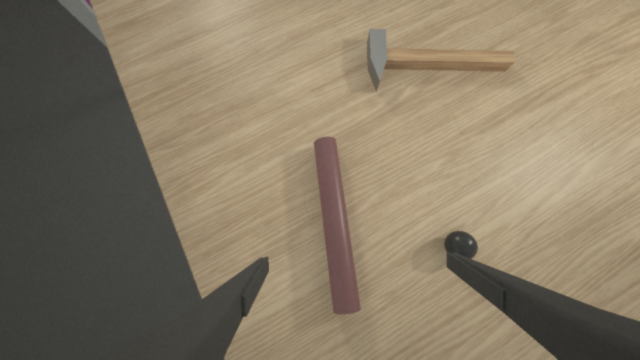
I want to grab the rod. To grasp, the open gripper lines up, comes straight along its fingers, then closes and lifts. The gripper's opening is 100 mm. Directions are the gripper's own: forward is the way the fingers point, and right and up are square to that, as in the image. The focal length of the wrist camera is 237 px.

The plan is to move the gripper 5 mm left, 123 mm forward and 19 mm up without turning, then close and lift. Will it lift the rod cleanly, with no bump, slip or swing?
Yes
